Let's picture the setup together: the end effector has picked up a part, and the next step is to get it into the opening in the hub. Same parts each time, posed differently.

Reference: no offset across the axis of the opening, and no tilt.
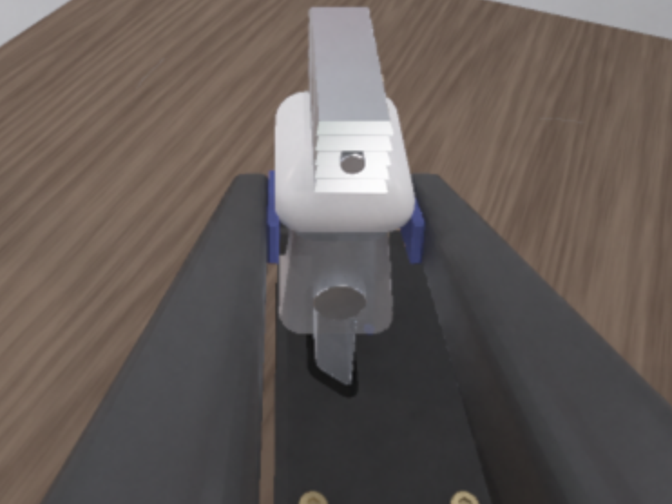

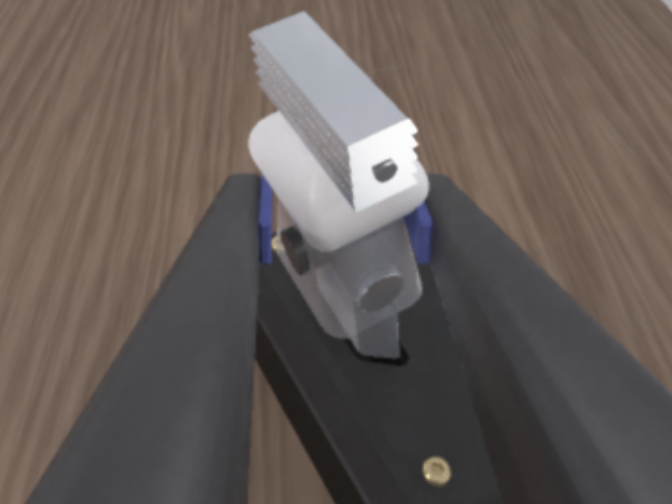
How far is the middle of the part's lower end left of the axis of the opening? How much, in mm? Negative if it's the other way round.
0.0

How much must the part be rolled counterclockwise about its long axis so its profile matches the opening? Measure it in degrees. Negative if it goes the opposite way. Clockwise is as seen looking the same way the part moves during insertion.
2

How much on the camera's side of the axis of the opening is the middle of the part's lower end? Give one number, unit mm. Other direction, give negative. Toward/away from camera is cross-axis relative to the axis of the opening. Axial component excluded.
0.6

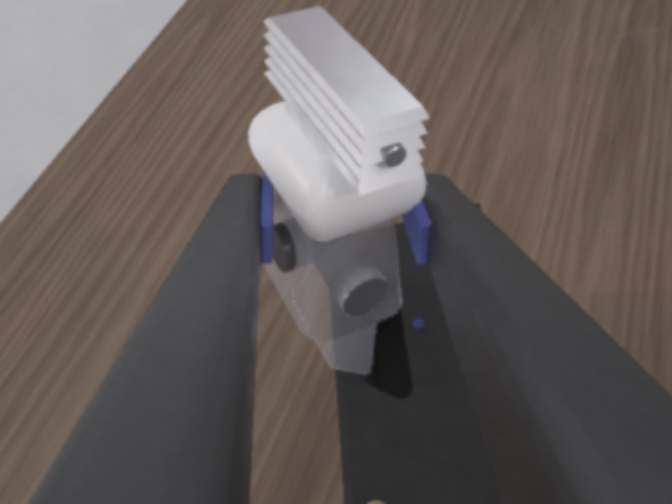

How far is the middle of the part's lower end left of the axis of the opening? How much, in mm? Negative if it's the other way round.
8.6

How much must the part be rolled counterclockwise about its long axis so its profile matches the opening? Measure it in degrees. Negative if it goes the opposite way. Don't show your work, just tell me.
-25
